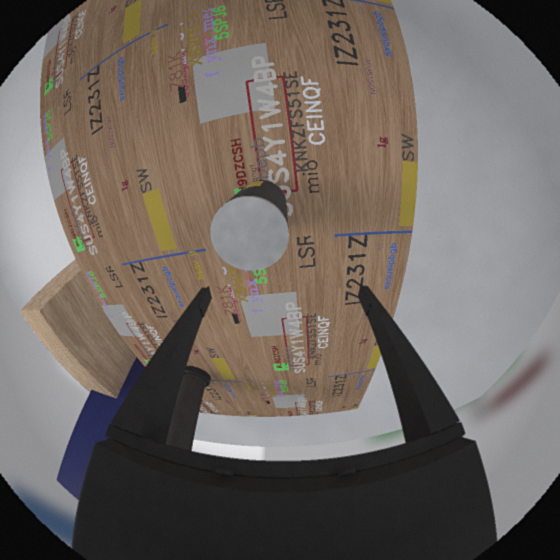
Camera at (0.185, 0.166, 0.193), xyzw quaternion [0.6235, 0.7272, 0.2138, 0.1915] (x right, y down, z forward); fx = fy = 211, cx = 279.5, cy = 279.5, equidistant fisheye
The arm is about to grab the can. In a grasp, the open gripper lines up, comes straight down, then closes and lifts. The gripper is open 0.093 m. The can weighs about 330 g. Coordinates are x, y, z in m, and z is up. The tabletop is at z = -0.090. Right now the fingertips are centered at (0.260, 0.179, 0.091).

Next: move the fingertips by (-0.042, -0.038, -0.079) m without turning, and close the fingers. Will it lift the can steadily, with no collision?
No.

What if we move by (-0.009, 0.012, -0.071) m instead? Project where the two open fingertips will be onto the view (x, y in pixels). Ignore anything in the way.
(246, 238) and (349, 237)

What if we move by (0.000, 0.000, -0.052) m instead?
(228, 255) and (340, 253)

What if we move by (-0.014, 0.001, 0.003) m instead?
(209, 275) and (368, 273)

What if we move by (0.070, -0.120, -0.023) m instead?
(117, 315) and (190, 320)

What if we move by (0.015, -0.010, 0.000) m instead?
(198, 307) and (337, 307)

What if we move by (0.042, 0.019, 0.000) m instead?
(238, 339) and (360, 337)

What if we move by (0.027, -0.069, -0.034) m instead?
(151, 282) and (251, 281)

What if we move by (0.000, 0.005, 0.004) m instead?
(217, 296) and (367, 294)
